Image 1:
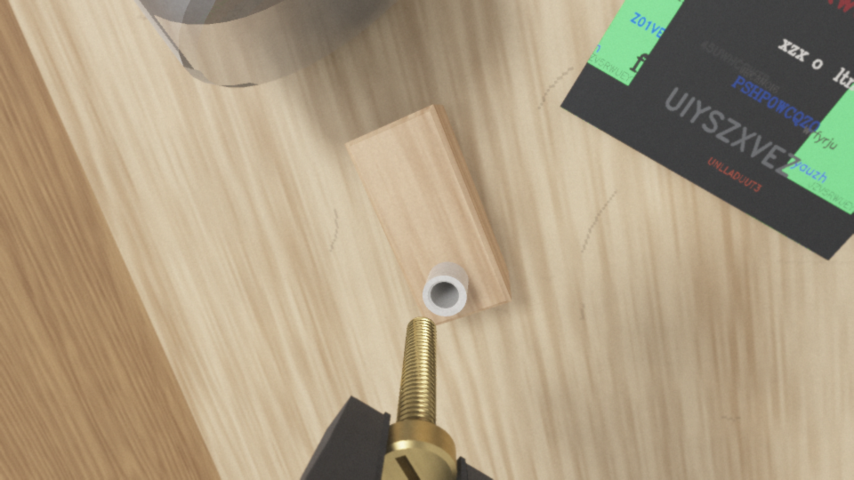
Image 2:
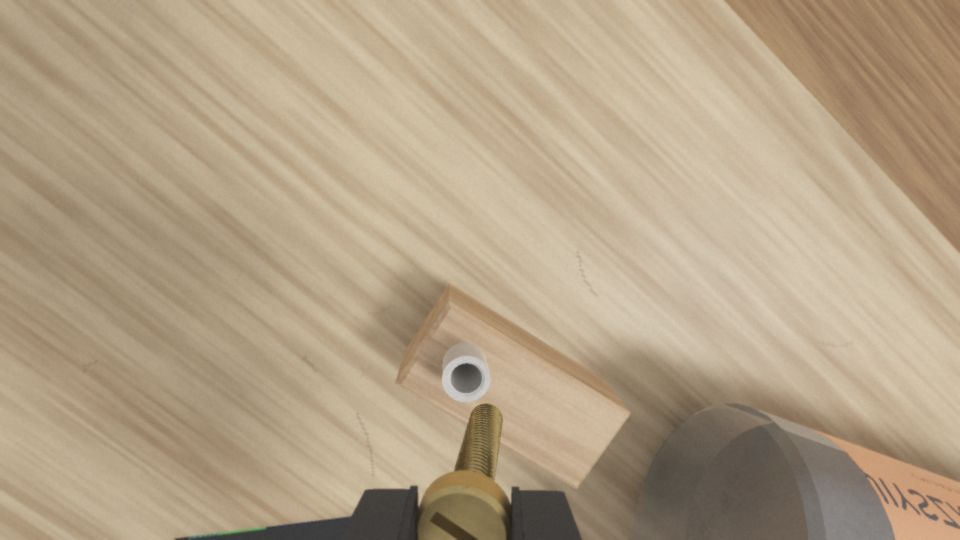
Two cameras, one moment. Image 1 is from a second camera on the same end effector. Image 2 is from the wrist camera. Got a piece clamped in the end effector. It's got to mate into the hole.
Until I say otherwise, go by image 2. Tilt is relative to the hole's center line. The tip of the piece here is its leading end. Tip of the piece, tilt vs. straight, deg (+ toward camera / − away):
-3°
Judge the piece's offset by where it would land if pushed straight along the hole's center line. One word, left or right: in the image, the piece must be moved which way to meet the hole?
left
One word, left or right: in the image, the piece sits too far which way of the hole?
right
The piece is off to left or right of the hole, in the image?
Right
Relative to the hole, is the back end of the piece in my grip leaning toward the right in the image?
No
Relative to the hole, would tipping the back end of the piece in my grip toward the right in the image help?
Yes
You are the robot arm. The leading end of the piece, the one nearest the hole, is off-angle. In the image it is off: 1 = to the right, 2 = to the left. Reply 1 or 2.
1
